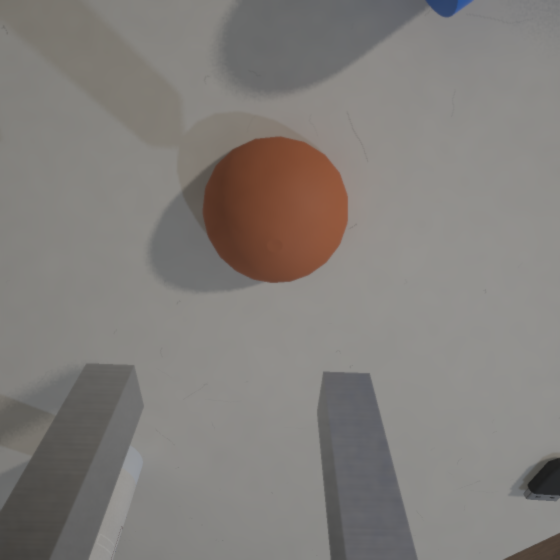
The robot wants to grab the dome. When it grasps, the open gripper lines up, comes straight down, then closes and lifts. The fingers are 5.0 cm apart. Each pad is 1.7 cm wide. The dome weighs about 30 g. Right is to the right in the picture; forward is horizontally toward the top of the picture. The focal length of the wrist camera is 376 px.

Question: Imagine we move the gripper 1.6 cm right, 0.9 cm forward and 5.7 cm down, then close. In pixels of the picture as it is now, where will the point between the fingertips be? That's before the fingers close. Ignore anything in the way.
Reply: (284, 256)

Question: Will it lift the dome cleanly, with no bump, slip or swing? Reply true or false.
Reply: false
